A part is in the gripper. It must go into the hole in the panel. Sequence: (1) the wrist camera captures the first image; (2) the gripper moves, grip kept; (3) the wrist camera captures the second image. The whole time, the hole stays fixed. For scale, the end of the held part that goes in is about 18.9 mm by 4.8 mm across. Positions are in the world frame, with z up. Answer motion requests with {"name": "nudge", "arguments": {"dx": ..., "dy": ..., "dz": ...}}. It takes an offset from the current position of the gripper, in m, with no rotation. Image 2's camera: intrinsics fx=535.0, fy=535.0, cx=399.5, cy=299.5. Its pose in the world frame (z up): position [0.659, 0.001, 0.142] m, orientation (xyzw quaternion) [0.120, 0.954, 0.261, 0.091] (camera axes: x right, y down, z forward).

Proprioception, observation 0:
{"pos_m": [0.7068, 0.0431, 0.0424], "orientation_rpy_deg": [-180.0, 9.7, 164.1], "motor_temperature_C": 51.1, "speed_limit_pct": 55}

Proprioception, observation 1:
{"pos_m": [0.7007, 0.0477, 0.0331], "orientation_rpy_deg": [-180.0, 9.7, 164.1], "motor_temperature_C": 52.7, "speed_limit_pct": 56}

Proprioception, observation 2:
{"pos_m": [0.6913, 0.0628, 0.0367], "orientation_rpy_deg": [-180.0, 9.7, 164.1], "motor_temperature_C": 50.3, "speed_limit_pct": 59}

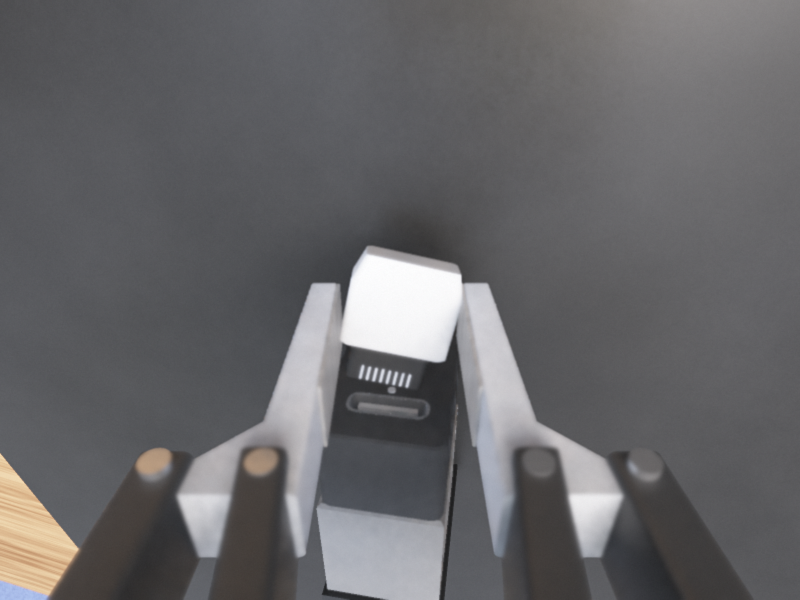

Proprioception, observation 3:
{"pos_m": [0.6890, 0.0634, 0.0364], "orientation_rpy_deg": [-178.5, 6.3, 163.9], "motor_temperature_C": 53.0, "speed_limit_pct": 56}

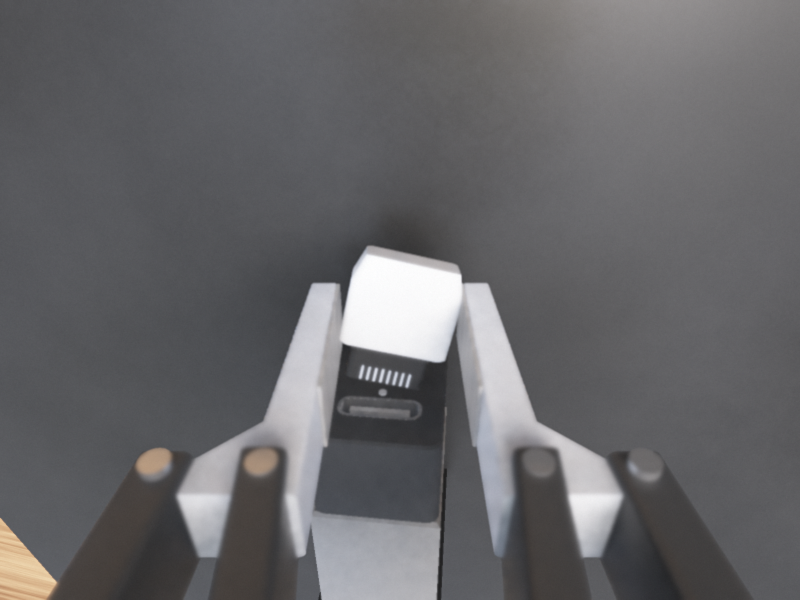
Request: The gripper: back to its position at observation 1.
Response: {"name": "nudge", "arguments": {"dx": 0.0117, "dy": -0.0157, "dz": -0.0033}}
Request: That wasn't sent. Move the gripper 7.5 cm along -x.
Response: {"name": "nudge", "arguments": {"dx": -0.0750, "dy": 0.0000, "dz": 0.0000}}
